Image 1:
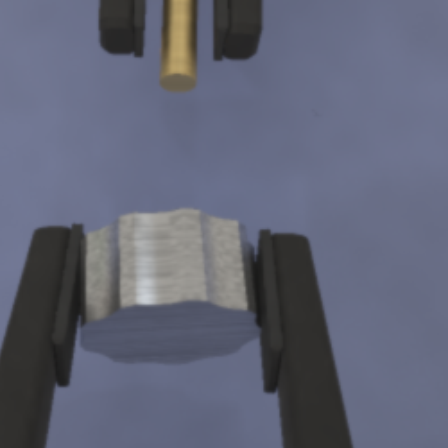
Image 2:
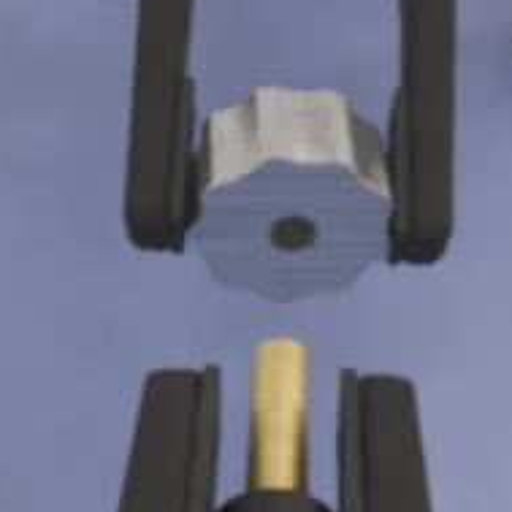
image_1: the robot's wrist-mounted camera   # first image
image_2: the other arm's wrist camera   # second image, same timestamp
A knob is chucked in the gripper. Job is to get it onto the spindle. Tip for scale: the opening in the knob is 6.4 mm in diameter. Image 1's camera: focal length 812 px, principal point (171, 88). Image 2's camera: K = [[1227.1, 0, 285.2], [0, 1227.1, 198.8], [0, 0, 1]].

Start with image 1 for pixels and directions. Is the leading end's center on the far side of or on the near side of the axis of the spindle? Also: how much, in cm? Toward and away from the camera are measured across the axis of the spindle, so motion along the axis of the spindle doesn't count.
far side, 0.41 cm
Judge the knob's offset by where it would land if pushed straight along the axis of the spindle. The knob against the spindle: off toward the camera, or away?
away
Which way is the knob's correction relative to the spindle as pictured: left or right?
Right
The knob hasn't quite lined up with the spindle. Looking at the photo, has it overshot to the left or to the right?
It has overshot to the left.
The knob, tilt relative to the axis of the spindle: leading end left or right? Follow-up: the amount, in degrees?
left, 5°
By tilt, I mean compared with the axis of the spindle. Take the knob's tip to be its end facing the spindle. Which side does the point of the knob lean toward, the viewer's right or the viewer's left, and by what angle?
The viewer's left, 5°
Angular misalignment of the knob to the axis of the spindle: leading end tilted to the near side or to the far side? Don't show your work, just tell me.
far side
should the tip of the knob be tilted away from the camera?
no
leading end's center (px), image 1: (166, 247)
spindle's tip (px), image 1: (178, 83)
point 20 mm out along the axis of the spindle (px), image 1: (174, 197)
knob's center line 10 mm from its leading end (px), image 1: (169, 311)
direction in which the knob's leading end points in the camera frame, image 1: [-0.05, -0.81, 0.59]
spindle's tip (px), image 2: (280, 359)
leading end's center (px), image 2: (292, 234)
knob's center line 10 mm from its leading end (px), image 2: (288, 180)
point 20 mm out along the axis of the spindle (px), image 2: (284, 241)
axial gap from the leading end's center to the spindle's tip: 2.66 cm
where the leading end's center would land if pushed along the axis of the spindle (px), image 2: (289, 387)
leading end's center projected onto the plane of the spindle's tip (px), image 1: (171, 95)
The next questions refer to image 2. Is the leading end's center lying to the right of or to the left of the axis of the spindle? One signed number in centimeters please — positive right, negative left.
+0.10
